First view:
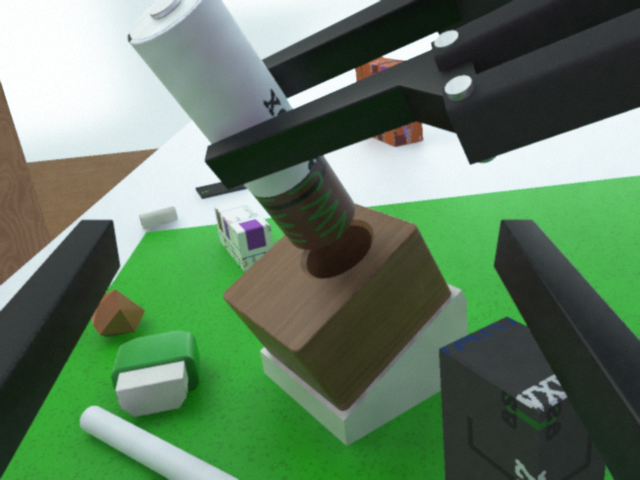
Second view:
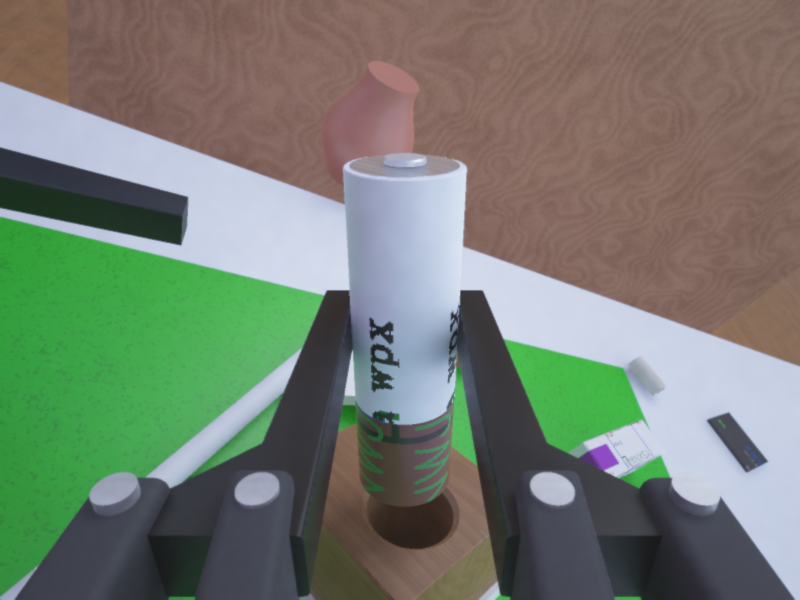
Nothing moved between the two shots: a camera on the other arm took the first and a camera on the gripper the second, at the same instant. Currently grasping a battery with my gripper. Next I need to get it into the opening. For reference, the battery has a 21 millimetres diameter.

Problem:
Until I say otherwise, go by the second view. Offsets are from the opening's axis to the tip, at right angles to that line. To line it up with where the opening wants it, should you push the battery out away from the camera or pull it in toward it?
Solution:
Push out
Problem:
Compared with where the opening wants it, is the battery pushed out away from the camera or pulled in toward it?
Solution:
Pulled in
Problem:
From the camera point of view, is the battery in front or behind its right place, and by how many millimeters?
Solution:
In front, 3 mm
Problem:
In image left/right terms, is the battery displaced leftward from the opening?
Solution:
Yes
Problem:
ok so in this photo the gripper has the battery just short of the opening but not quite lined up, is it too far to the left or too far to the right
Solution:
too far to the left
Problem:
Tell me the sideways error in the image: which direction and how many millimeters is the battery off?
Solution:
Left, 3 mm
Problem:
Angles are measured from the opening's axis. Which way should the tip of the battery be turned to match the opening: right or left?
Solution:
Left
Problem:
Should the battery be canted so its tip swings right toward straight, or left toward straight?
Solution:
Left
